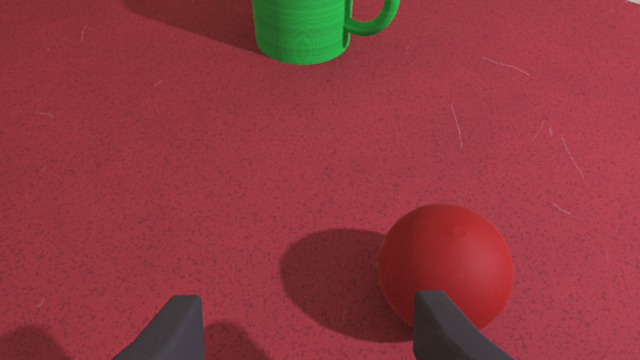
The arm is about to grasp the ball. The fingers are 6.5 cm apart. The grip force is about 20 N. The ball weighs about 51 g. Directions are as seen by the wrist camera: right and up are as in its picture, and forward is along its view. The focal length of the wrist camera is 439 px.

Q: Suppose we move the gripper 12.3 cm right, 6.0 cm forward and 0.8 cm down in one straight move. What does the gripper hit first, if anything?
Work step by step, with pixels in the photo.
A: Path of the gripper's tip: (309, 325) to (587, 299)
Height above the table: 5.8 cm to 0.9 cm
After 7.6 cm, a finger hits the ball at (404, 294).
Answer: The ball

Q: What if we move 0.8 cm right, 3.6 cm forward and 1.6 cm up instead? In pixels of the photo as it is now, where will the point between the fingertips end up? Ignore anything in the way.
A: (332, 253)

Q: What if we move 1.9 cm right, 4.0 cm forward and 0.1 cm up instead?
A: (359, 290)
